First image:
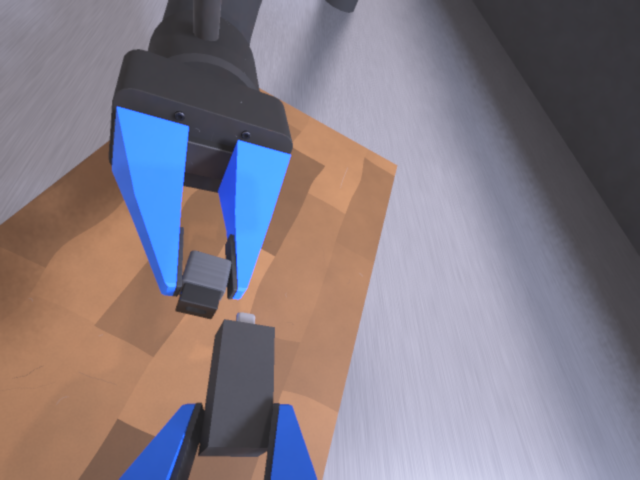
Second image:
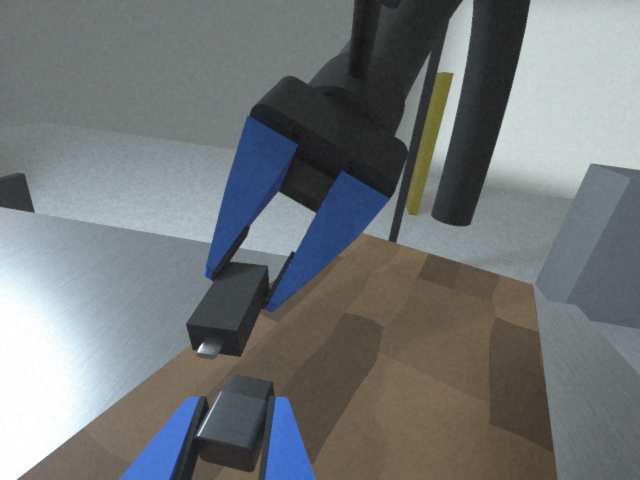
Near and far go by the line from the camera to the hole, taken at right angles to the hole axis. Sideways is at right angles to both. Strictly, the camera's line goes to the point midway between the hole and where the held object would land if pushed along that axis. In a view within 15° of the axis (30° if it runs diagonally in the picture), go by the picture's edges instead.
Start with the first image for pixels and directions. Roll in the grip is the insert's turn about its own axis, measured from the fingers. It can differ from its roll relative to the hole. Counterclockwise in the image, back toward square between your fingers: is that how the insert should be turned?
Yes
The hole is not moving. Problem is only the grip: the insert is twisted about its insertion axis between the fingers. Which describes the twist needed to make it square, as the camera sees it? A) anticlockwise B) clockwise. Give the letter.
A
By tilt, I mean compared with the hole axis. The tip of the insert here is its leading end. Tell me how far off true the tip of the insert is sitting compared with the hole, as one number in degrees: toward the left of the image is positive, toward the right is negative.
3.9°
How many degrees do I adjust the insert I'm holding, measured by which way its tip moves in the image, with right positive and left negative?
3.9°
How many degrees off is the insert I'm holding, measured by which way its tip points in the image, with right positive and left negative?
-3.9°
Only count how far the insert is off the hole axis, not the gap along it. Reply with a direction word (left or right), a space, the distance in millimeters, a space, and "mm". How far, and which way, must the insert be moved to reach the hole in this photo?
left 19 mm
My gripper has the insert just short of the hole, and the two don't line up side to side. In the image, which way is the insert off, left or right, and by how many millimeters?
Right, 19 mm
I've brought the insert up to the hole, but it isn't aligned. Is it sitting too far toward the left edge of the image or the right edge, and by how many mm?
The right edge, 19 mm
